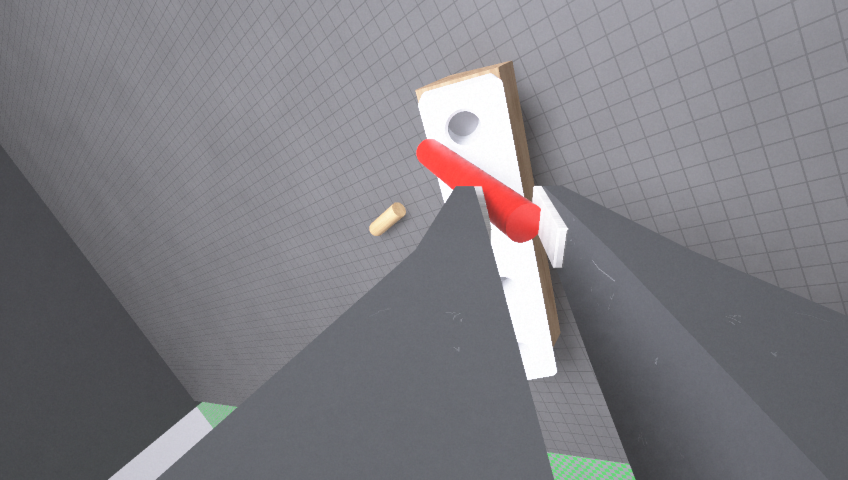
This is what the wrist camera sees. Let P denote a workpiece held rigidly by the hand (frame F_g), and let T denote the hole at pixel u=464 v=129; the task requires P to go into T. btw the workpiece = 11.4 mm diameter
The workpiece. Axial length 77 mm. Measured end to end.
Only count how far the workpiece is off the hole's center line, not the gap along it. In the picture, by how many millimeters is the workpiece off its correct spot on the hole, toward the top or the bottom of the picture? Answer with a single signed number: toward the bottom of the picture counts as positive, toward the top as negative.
+9.1 mm
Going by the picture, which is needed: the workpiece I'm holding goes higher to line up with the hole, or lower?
higher
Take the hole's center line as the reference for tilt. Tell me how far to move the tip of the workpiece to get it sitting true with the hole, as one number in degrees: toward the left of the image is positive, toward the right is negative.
-21°
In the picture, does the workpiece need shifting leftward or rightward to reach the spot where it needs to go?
It needs shifting rightward.
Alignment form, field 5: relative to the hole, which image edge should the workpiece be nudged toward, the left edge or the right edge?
Right edge
